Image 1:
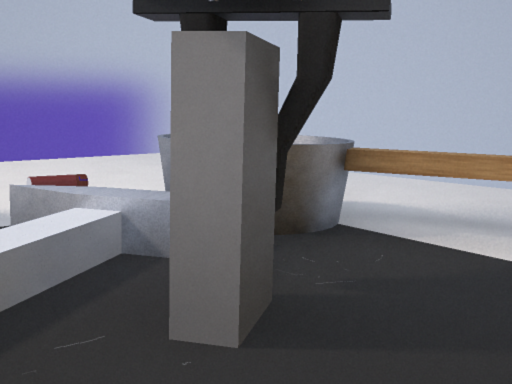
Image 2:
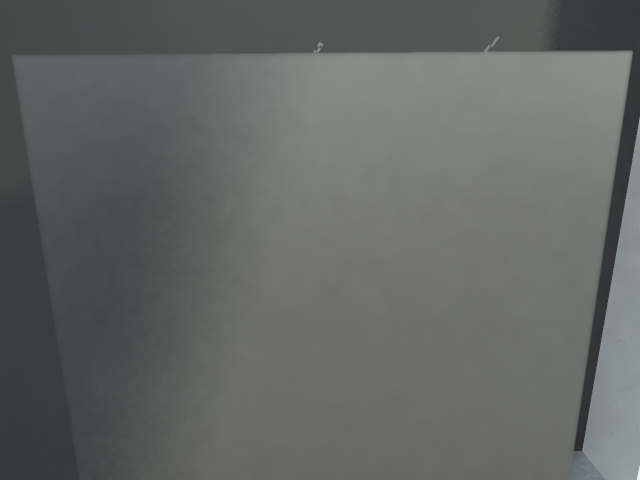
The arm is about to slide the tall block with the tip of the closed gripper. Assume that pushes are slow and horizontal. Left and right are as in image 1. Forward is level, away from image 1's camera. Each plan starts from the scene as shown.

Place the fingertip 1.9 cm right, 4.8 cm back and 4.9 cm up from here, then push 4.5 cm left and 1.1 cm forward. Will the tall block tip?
Yes.

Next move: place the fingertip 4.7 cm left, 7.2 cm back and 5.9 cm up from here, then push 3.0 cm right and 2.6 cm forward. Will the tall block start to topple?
Yes.
